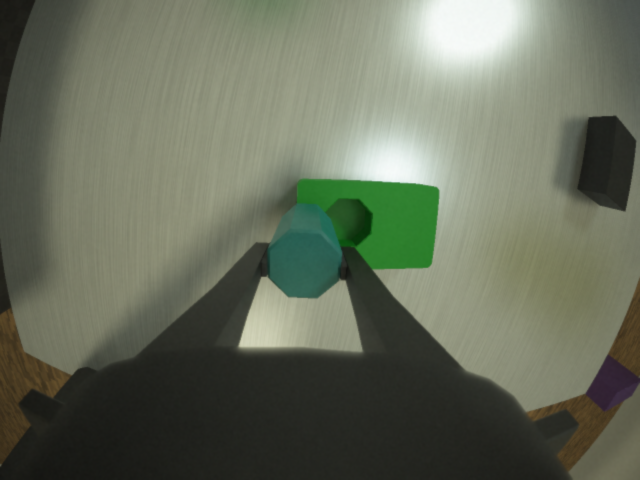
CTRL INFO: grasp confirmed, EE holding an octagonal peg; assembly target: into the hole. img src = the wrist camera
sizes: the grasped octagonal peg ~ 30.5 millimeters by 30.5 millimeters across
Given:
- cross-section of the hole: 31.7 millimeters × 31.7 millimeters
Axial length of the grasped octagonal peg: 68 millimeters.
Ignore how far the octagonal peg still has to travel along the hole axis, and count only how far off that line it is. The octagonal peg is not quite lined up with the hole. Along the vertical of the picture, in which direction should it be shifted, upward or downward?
Upward
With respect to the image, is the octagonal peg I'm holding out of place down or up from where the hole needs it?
down
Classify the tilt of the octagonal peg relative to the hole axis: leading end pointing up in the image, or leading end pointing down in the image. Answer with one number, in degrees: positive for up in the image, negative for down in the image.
2
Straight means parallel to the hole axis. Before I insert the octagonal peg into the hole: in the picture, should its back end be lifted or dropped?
Lifted
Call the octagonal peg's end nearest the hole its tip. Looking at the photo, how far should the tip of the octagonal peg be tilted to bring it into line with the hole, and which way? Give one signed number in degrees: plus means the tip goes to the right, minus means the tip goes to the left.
-3°
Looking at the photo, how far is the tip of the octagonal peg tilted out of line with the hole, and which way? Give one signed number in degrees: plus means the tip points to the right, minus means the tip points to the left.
3°
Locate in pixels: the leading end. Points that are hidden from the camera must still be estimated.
[305, 227]
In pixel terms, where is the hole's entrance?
[348, 223]
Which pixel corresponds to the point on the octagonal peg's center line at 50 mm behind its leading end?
[304, 252]
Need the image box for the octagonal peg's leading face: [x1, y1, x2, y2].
[283, 205, 328, 248]
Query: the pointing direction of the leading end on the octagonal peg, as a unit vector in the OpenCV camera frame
[-0.03, -0.28, 0.96]
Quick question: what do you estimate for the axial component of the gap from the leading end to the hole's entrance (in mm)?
3.2 mm
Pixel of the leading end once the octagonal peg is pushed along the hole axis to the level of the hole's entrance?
[305, 226]
